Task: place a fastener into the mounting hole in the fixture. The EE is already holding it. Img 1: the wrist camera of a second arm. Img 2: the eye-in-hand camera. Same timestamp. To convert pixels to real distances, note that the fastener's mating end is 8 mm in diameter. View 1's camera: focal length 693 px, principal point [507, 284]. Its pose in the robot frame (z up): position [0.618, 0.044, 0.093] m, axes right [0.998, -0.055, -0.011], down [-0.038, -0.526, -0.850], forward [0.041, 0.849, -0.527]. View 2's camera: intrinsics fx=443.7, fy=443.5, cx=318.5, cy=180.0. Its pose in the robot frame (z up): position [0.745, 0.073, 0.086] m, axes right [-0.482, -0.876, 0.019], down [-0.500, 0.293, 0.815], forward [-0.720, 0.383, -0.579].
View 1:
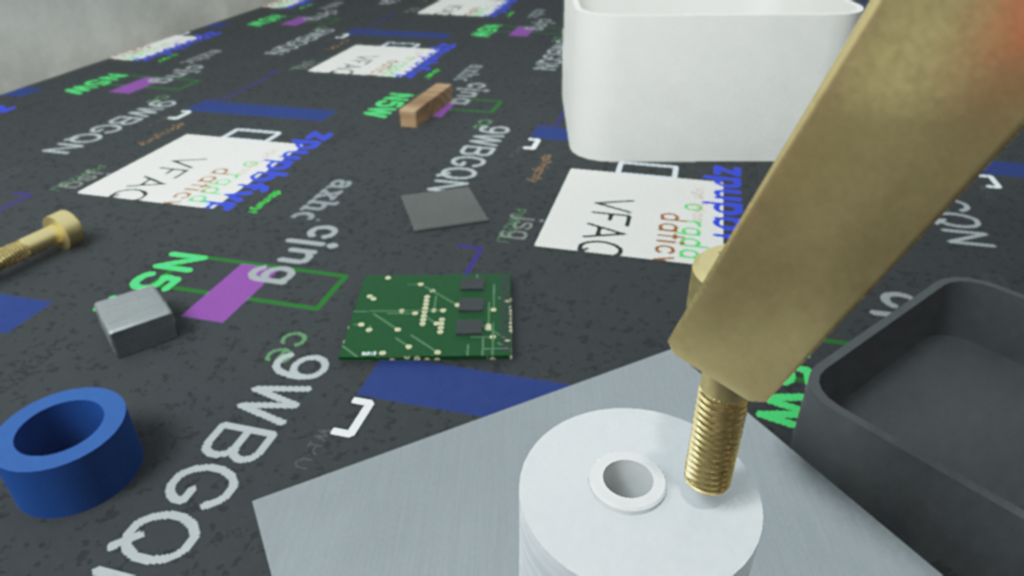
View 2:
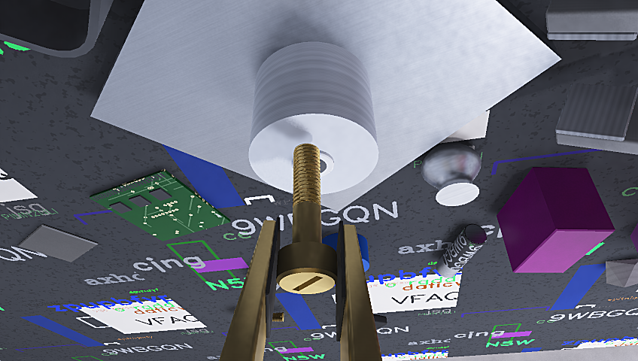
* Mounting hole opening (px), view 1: [628, 478]
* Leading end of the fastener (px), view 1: [706, 479]
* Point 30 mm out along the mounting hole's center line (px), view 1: [643, 342]
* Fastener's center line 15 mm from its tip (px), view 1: [720, 412]
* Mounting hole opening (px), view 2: [313, 166]
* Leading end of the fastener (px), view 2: [306, 151]
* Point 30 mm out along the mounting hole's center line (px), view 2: [314, 249]
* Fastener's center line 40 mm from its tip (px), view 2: [307, 276]
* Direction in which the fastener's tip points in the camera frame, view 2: [-0.02, -0.82, 0.58]
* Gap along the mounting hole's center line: 4 mm
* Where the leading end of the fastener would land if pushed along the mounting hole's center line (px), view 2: [306, 140]
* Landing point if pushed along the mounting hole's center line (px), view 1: [703, 495]

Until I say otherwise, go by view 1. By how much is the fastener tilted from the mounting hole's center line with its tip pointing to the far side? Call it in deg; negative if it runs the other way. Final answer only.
0
